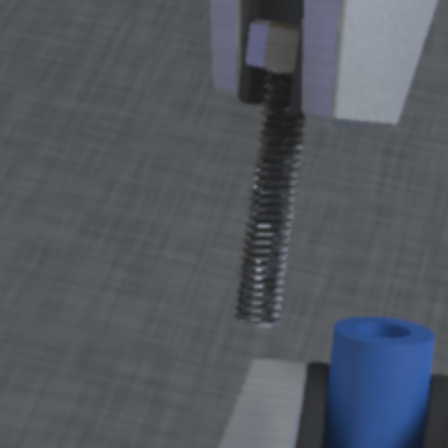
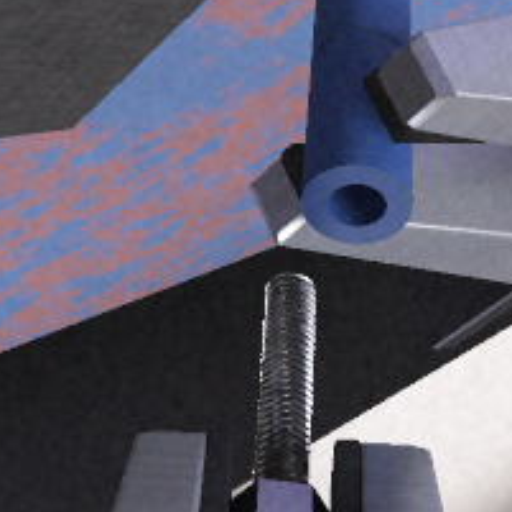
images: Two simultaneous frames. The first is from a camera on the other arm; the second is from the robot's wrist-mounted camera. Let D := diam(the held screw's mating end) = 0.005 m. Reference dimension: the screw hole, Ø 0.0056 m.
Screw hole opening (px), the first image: (384, 330)
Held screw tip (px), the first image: (255, 320)
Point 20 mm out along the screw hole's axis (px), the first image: (403, 137)
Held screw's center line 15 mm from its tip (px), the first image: (276, 174)
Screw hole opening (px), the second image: (356, 205)
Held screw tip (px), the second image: (291, 288)
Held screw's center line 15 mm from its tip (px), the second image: (284, 409)
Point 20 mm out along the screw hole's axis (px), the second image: (350, 380)
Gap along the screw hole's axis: 0.3 mm
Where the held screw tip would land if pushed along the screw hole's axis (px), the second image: (291, 286)
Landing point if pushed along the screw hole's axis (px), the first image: (255, 323)
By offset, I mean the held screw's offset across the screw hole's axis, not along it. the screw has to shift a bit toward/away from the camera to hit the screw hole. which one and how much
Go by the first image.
away, 1.6 mm
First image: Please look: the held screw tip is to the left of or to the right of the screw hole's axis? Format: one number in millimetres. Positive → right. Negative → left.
-13.1
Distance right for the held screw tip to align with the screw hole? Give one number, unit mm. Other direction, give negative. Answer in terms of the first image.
13.1
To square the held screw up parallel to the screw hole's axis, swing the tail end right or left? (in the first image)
Left
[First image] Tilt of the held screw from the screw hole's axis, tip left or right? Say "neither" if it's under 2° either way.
Left
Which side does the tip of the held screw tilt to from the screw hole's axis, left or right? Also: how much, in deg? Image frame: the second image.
1° left
